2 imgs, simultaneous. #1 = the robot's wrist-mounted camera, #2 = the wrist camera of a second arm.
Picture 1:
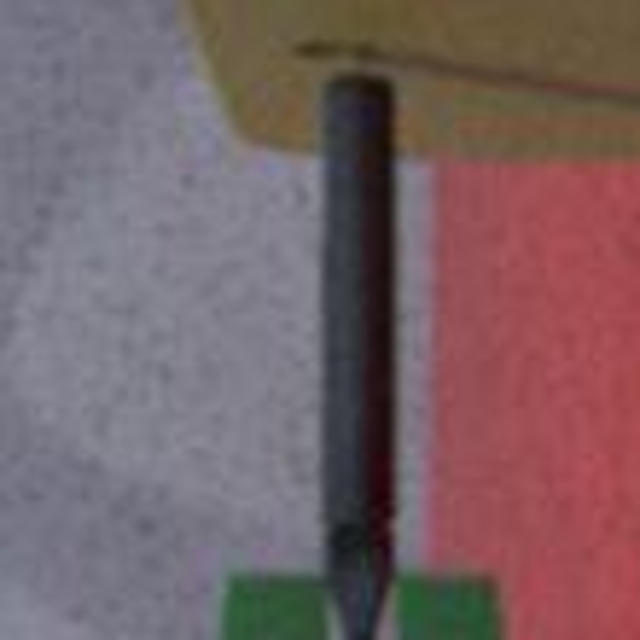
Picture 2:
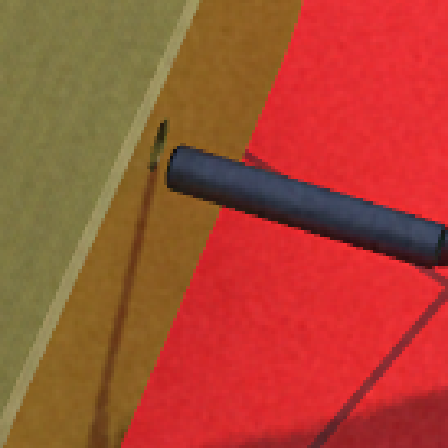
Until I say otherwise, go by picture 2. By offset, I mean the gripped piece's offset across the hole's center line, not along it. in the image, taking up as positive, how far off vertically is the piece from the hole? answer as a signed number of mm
-1.4 mm
